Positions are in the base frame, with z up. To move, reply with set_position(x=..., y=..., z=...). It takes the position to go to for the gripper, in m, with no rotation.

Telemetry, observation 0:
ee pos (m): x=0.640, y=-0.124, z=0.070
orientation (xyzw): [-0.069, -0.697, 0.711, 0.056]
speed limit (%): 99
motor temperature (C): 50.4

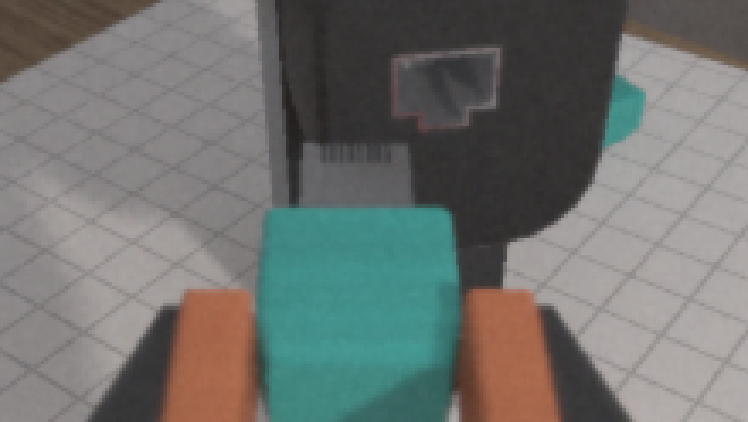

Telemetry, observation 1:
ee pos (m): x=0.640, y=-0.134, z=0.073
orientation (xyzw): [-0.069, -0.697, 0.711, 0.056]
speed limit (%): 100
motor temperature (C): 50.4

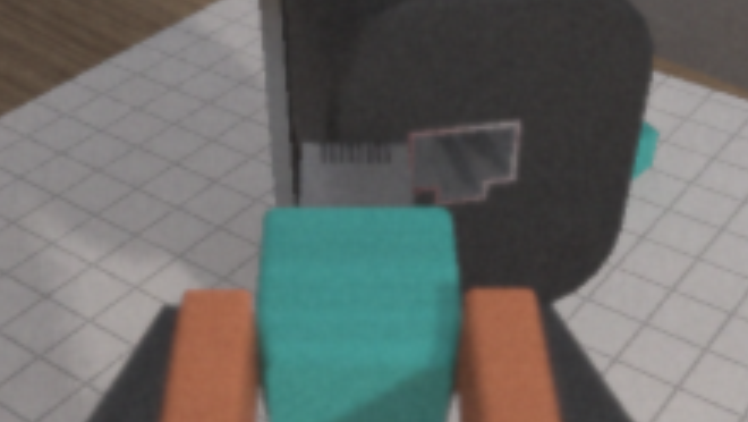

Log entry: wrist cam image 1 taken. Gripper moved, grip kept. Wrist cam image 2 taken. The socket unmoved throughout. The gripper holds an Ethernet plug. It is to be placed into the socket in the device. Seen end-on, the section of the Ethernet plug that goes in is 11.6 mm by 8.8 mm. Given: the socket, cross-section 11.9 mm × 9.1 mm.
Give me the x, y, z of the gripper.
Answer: x=0.640, y=-0.134, z=0.073
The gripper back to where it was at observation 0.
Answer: set_position(x=0.640, y=-0.124, z=0.070)
